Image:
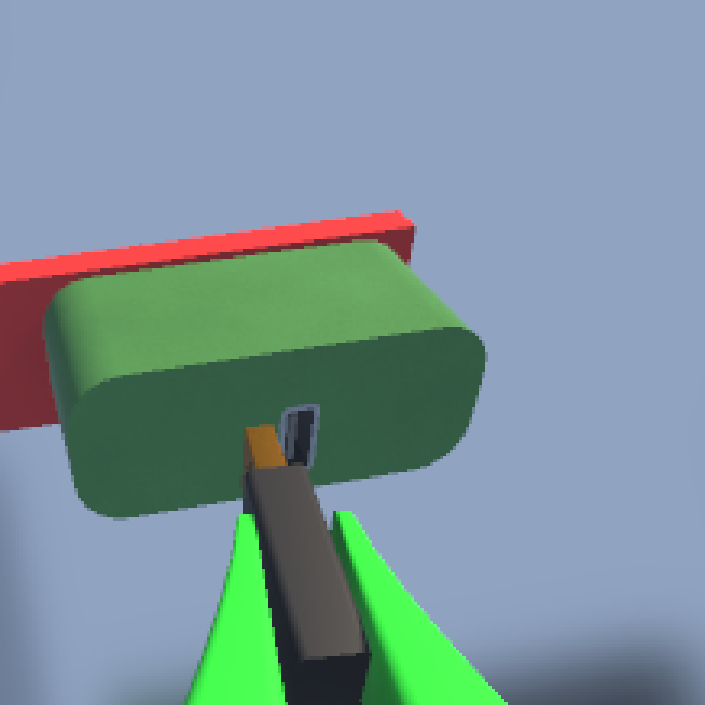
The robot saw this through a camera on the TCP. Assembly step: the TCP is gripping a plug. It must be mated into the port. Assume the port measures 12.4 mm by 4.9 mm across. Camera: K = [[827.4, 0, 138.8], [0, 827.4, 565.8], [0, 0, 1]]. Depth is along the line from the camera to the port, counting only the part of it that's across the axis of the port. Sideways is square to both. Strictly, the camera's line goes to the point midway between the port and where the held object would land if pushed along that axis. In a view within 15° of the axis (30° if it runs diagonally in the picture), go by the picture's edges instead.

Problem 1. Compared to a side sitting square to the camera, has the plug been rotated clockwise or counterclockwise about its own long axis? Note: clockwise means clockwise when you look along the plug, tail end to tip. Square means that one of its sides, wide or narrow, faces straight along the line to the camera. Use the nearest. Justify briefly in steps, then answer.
Across its tip, its midline runs from (242, 457) to (270, 455)
Square to the camera, that would run from (242, 460) to (270, 452)
So it's rolled about 16° clockwise
Final answer: Clockwise
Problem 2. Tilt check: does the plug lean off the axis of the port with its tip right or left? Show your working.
Tip at (256, 456)
30 mm back along its center line: (299, 598)
If it were straight, that would be at (324, 591)
The difference has a component of 25.3 px left
At about 7.76 px/mm, that's 25.3 / 7.76 = 3.3 mm
Its tail end leans asin(3.3 / 30) = 6° that way, so its tip points right
Final answer: Right
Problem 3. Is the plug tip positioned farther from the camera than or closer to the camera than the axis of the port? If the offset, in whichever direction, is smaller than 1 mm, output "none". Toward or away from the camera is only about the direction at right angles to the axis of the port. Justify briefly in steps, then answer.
Tip at (256, 456), port at (297, 440)
Gap along the axis ≈ 15.2 mm
Pushed straight in, it lands at (230, 403)
Its miss has a component of 64.9 px closer to the camera
Scale that way ≈ 4.47 px/mm
Offset = 64.9 / 4.47 = 14.5 mm
Final answer: Closer
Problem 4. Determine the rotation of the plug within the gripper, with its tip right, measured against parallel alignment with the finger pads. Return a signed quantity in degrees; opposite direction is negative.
-5
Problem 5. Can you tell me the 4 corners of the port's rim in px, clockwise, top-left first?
(287, 412), (314, 408), (307, 465), (282, 469)
